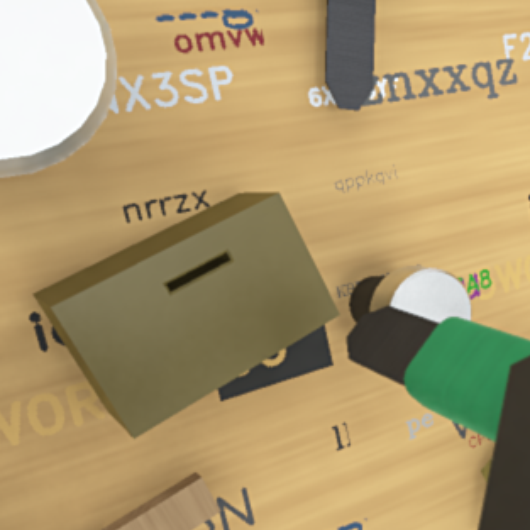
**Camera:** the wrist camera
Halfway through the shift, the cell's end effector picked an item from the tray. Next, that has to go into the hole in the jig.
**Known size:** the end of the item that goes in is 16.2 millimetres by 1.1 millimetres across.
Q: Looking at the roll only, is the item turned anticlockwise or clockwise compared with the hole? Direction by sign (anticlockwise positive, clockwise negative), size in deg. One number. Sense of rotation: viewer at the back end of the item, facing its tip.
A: 23
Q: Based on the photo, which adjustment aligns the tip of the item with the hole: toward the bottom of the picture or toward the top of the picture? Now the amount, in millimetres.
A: up, 3 mm
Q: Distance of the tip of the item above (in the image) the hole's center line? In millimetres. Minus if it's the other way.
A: -3
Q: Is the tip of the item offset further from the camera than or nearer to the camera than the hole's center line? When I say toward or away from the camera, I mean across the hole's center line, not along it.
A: further
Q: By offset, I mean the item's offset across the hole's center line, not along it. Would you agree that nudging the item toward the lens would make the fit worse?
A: No
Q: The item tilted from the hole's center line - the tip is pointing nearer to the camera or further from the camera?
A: nearer
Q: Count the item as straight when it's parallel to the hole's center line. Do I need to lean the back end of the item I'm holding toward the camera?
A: Yes.
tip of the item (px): (355, 326)
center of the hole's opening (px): (199, 272)
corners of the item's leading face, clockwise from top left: (362, 315), (364, 316), (347, 338), (345, 337)
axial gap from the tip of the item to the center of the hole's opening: 37 mm
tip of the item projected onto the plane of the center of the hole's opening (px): (300, 311)
